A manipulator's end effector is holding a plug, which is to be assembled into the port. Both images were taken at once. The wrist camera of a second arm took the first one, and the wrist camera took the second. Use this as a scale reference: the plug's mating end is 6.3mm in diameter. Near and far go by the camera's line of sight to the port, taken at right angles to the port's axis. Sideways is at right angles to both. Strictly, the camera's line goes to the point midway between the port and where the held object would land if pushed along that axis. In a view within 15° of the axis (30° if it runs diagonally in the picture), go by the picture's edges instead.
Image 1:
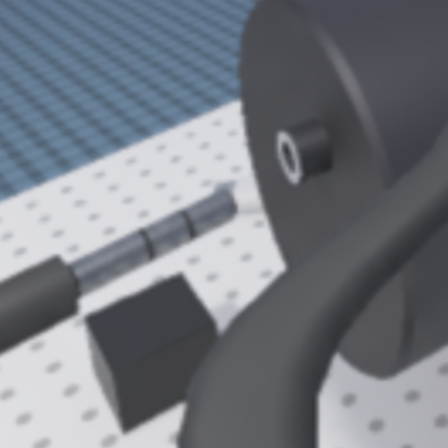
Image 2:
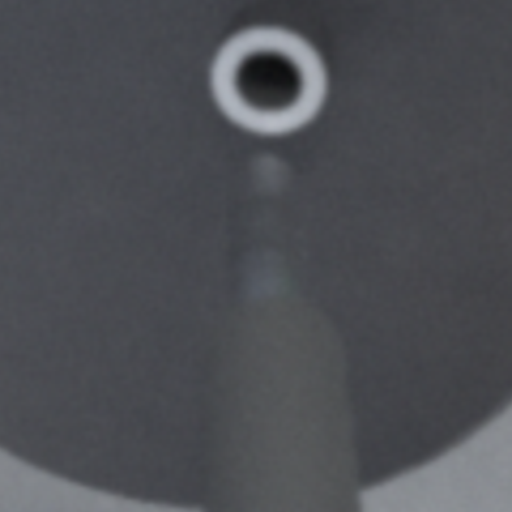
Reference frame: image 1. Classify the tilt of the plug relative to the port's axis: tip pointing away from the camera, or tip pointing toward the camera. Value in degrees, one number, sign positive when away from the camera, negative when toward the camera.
8
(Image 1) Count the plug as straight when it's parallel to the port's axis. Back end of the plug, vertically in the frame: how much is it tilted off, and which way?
5°, down
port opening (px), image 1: [288, 157]
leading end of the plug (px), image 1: [231, 202]
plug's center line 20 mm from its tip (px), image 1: [126, 254]
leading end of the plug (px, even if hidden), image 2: [261, 182]
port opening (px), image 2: [268, 81]
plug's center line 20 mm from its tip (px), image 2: [268, 294]
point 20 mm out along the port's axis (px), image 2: [238, 176]
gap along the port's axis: 12.3 mm
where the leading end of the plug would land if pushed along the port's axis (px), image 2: [278, 124]
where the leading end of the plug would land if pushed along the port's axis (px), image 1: [292, 178]
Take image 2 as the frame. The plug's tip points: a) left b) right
a
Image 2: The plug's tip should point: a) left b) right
b
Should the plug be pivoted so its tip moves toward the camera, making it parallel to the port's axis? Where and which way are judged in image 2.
yes
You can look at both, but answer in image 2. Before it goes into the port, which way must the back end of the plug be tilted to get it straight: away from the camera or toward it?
The back end must be tilted 3° away from the camera.
